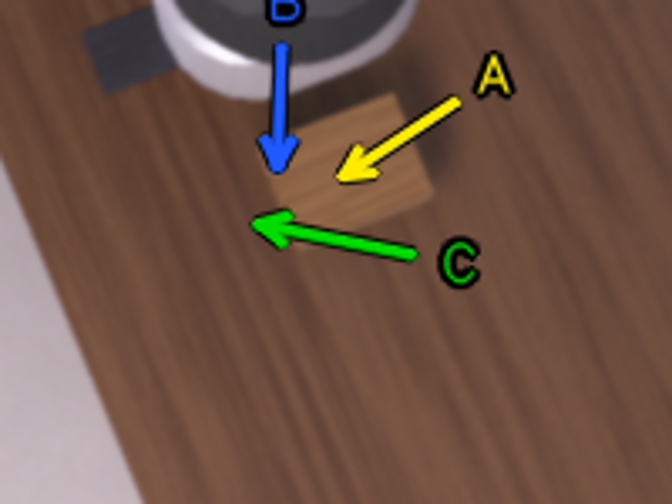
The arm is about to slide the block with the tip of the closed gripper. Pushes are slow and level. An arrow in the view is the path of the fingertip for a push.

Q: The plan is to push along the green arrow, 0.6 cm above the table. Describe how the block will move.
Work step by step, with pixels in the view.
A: The push goes from (411, 254) to (258, 223).
In the view, it goes mostly left.
The center of mass is at (345, 173).
The push's line passes below the center of mass.
Pushing left, below the center of mass, turns it clockwise.
Answer: It slides, and turns clockwise by about 25° (seen from above).
